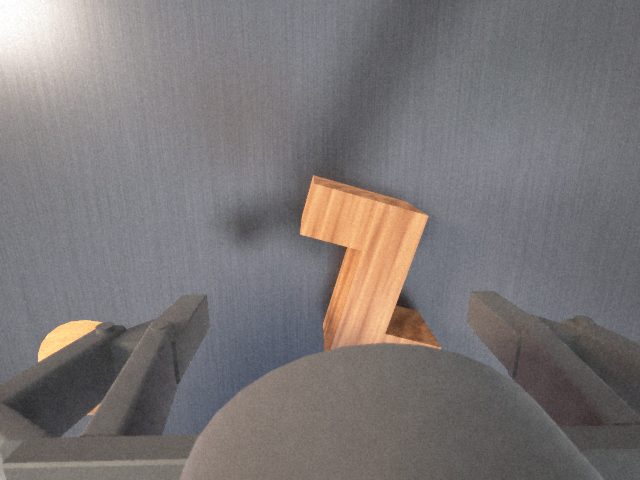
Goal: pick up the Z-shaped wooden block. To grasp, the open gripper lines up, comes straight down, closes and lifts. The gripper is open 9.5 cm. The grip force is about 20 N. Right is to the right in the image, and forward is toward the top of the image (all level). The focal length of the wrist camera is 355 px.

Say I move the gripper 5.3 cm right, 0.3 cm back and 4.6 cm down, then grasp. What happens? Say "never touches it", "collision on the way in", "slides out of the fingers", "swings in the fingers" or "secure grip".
collision on the way in

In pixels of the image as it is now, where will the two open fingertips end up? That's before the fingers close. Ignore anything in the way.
(343, 272) and (533, 270)

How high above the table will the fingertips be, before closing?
0.7 cm

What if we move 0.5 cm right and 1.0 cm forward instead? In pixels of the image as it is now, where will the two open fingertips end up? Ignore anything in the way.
(220, 285) and (485, 282)

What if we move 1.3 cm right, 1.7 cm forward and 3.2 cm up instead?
(219, 310) and (575, 305)

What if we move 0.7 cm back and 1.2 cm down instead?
(218, 314) and (453, 311)

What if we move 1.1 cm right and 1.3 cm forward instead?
(236, 278) and (502, 275)
